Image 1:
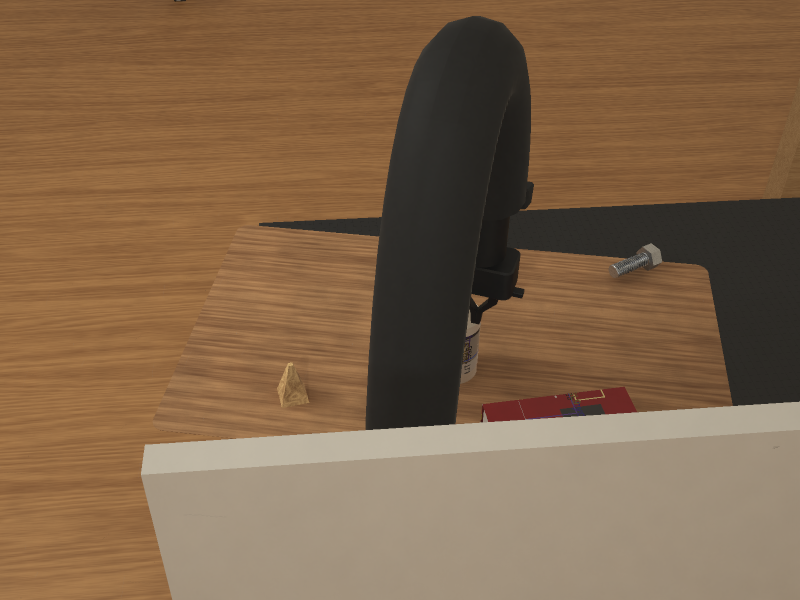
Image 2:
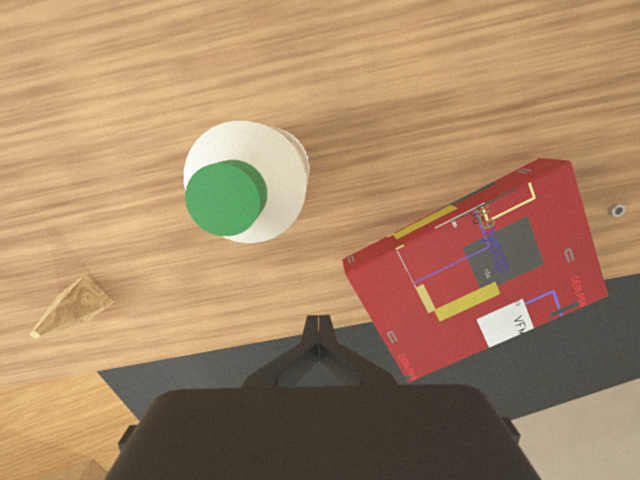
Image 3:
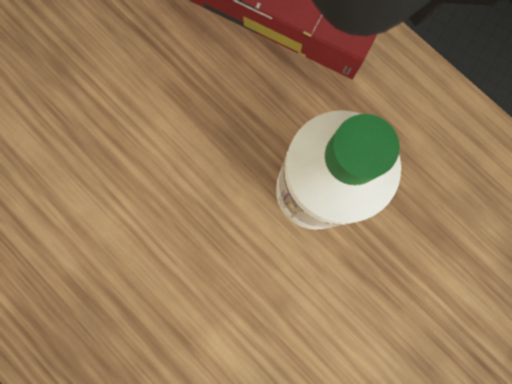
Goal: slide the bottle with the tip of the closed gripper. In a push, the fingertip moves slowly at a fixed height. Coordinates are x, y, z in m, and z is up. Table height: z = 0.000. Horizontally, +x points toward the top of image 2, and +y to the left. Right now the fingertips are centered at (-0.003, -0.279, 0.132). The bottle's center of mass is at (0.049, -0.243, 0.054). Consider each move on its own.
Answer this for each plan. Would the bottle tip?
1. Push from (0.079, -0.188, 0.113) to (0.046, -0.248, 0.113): Yes.
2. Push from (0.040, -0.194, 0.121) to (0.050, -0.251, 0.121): Yes.
